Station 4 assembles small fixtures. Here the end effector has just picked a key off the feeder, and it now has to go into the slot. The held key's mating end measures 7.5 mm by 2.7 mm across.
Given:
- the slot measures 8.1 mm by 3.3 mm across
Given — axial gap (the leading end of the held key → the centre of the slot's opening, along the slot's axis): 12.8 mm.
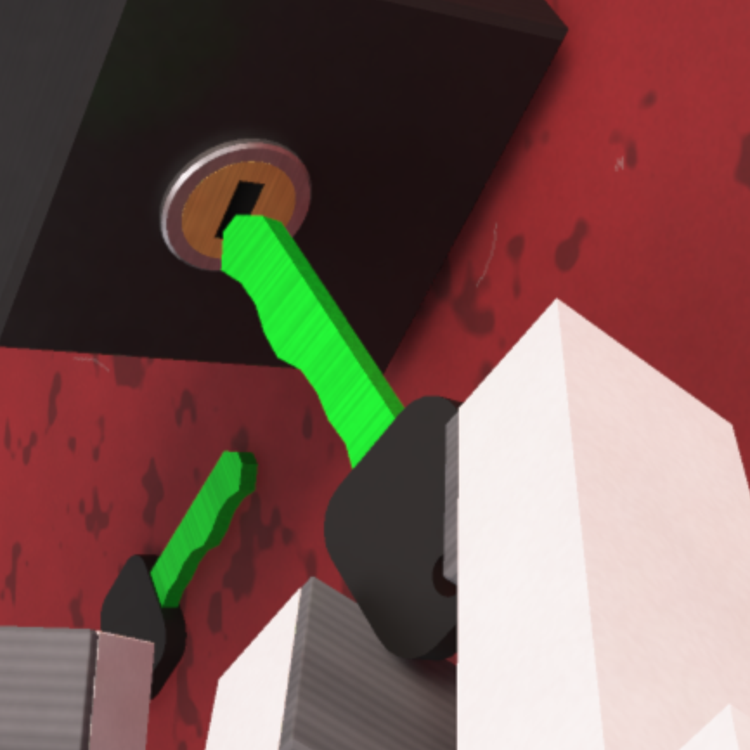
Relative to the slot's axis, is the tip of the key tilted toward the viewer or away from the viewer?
Toward
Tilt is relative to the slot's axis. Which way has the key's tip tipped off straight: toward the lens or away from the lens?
Toward the lens, by 5°.
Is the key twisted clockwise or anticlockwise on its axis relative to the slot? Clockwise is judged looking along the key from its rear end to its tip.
Clockwise
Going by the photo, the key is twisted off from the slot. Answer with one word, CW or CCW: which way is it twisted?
CW
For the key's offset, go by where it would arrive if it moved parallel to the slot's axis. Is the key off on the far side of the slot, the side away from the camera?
No
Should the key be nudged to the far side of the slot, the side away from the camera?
Yes
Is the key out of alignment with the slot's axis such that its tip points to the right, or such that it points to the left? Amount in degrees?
3 deg left
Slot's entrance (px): (239, 210)
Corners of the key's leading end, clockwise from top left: (235, 216), (254, 222), (242, 238), (223, 232)
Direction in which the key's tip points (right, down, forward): [-0.47, -0.71, 0.52]
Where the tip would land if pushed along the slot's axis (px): (198, 155)
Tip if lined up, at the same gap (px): (279, 282)
